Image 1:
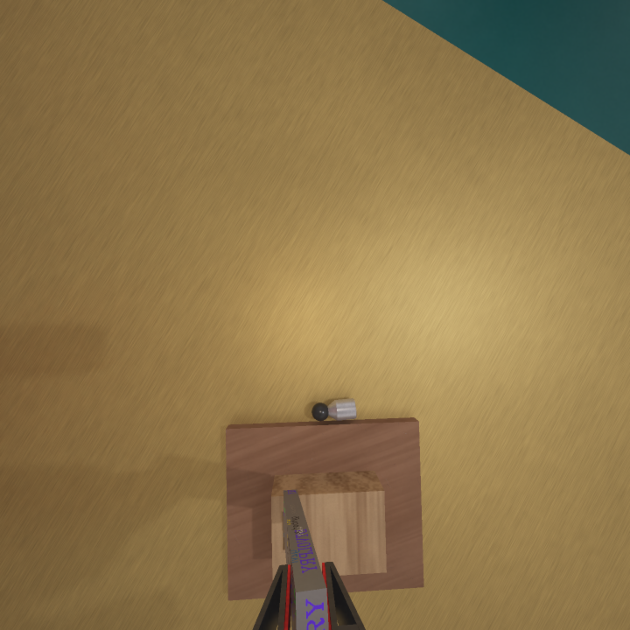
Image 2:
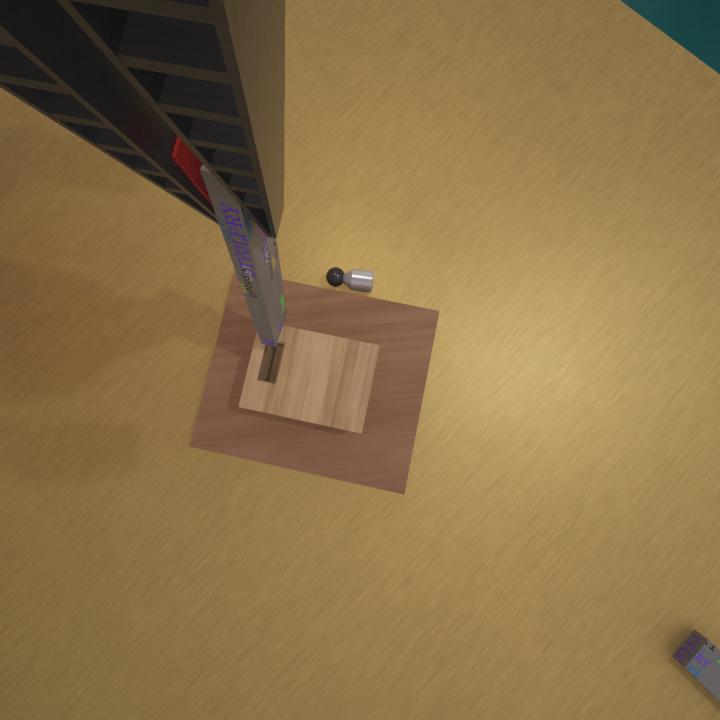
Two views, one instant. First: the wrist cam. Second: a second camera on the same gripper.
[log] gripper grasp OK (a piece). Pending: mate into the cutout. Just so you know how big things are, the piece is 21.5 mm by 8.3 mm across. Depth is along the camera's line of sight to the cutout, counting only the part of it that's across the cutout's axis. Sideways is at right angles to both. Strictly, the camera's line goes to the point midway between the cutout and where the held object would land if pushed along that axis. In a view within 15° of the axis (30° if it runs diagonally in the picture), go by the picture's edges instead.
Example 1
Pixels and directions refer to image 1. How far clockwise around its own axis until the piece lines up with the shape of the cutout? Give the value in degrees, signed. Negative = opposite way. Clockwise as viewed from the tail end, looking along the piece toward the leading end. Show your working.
Across its leading end, its midline runs from (283, 511) to (297, 509)
Matched to the cutout, that would run from (283, 511) to (297, 509)
So it's rolled about 0°
=> 0
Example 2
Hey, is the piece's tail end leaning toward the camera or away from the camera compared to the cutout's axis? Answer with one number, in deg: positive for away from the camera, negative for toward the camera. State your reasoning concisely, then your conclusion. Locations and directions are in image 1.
If it were straight, the piece would be seen about 33° from end-on
It's seen about 16° from end-on
Its tail end leans 33 - 16 = 17° toward the camera, so its leading end points away from the camera
=> -17
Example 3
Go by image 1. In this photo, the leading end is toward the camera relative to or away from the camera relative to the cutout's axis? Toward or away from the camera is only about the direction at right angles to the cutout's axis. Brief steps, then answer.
Image 1: leading end at (290, 510), cutout at (290, 531)
Image 2: leading end at (274, 328), cutout at (270, 361)
Let g be the gap along the axis, d the offset away from image 1's camera, and s the offset to the right in image 1
s ≈ -0.8 mm
In image 1 it looks -10.1 mm out along the axis: 0.59 g + 0.81 d = -10.1
In image 2 it looks -18.5 mm across the axis (down is positive): 1.0 d - 0.02 s = -18.5
Solving: g = 8.3 mm, d = -18.5 mm
=> toward
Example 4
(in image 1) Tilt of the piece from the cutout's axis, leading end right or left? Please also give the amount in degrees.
4° left
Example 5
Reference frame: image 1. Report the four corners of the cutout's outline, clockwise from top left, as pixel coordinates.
(281, 513), (298, 512), (299, 550), (282, 551)
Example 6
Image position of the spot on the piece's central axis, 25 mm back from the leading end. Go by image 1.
(293, 526)
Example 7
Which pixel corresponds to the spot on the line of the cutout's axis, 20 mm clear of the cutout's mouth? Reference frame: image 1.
(289, 558)
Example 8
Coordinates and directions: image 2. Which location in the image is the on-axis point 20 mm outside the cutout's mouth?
(258, 358)
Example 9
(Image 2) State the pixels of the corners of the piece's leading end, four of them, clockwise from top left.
(272, 310), (287, 313), (276, 347), (261, 343)
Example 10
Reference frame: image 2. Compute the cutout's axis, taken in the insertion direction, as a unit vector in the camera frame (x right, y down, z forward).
[0.02, 0.10, 0.99]
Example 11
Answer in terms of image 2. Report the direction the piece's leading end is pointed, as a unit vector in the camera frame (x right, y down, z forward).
[-0.14, 0.36, 0.92]
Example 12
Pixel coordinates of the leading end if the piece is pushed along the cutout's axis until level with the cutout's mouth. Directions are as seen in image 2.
(278, 331)
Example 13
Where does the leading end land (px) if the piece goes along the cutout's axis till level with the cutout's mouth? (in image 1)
(290, 501)
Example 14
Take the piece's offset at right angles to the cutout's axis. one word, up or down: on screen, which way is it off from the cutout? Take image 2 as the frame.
up
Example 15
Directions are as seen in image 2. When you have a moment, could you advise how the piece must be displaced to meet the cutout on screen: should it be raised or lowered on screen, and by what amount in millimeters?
Lowered, 18.1 mm
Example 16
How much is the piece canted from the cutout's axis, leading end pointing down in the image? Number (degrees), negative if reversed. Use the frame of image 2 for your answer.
18
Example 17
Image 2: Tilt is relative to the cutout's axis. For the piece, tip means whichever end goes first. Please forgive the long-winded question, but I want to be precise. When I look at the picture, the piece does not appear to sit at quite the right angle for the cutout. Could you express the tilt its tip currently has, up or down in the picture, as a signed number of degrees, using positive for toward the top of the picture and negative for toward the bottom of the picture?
-18°
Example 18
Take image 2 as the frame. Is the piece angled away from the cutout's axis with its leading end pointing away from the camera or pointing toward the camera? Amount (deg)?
1° away
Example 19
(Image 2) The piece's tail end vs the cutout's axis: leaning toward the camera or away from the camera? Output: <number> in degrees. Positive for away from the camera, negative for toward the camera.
-1
